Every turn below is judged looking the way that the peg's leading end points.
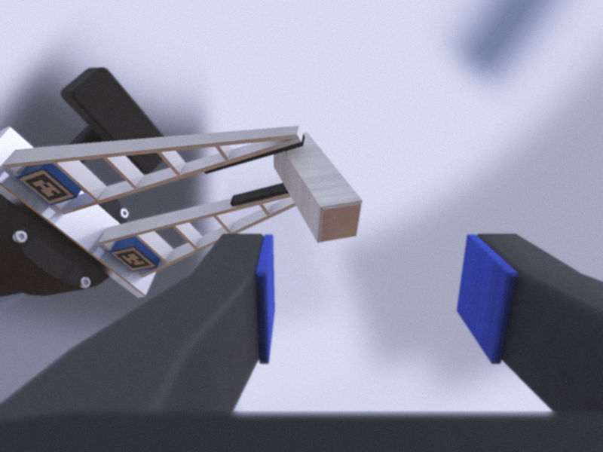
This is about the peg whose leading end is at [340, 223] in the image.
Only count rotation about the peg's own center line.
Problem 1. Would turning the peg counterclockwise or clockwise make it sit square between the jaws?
Clockwise

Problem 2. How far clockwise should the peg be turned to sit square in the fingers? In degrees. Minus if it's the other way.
30
